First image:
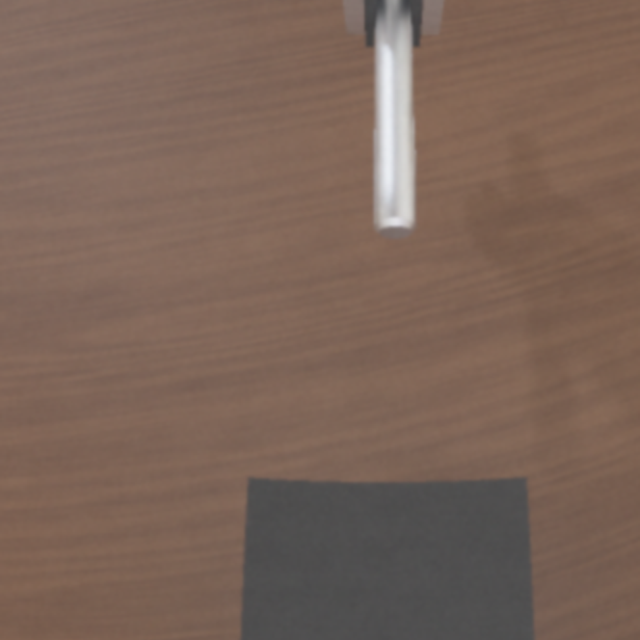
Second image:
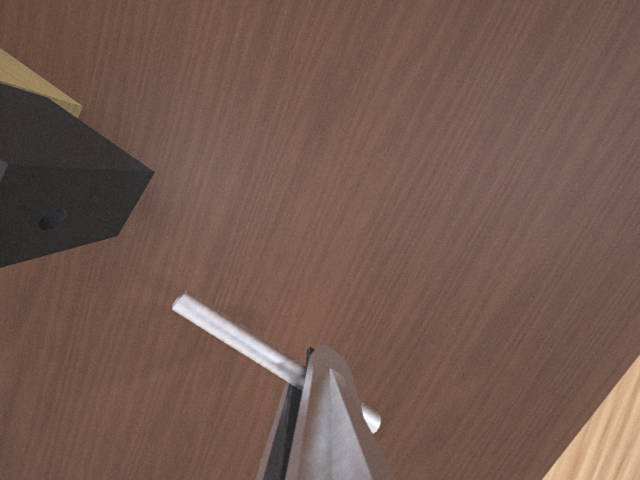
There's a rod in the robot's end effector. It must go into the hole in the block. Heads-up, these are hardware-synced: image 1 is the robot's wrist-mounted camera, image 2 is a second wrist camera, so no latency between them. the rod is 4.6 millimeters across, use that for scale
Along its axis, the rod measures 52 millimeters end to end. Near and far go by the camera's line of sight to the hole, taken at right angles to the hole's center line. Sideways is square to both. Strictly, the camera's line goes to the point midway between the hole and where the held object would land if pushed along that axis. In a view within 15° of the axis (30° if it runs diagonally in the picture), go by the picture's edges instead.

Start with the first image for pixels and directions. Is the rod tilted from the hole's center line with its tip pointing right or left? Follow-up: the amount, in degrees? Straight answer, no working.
0.0°

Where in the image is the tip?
(395, 232)

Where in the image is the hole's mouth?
(397, 493)

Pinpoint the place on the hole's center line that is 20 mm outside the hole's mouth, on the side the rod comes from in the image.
(395, 296)

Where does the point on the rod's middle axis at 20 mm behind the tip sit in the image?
(393, 81)

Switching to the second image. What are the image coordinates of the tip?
(178, 298)

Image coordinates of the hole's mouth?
(53, 219)

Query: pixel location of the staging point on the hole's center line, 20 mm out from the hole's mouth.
(146, 278)

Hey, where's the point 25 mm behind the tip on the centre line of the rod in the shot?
(279, 362)

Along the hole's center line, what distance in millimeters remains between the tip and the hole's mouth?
27 mm

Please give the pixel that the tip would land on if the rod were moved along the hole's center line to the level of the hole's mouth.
(53, 219)

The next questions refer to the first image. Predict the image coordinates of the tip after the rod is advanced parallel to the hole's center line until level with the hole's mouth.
(397, 493)
